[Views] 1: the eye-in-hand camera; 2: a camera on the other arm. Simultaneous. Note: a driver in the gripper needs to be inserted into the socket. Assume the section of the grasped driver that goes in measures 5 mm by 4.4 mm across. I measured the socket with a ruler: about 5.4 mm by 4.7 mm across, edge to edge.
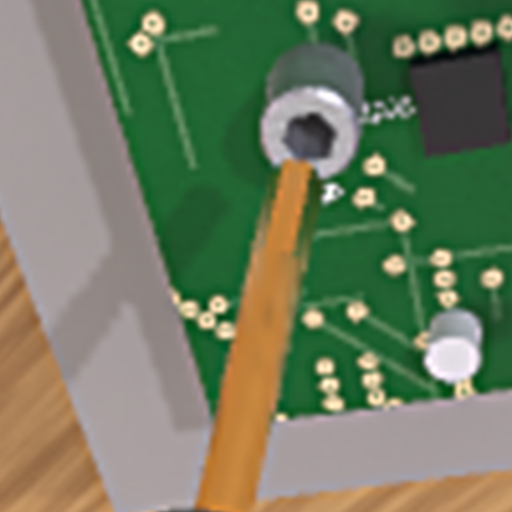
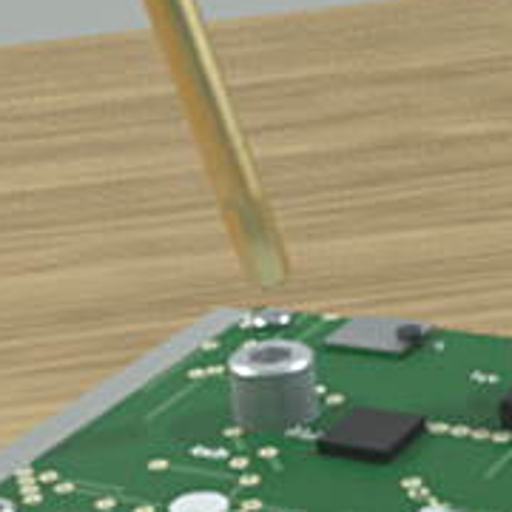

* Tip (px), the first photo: (297, 176)
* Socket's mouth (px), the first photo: (309, 138)
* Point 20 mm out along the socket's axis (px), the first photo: (289, 283)
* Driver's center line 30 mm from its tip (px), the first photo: (233, 464)
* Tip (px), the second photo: (271, 280)
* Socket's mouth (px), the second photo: (270, 355)
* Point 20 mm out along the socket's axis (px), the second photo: (251, 175)
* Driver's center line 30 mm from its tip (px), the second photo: (176, 18)
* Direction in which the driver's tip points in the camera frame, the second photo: [0.32, 0.82, 0.47]
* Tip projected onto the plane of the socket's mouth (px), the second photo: (278, 349)
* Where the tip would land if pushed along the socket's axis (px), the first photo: (305, 120)
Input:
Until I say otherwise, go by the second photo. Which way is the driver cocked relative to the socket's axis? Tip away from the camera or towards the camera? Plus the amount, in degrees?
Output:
Away, 5.0°
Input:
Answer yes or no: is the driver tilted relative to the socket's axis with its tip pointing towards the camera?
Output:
No
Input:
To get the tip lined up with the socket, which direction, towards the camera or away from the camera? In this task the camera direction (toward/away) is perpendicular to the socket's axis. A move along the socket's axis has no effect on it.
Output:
Towards
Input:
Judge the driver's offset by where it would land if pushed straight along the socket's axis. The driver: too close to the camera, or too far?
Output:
Too far
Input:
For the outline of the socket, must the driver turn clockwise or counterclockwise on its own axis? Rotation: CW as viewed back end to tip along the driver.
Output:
Counterclockwise
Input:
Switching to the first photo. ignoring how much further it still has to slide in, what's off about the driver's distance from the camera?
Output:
it's too close
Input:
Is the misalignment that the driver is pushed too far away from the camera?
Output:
No
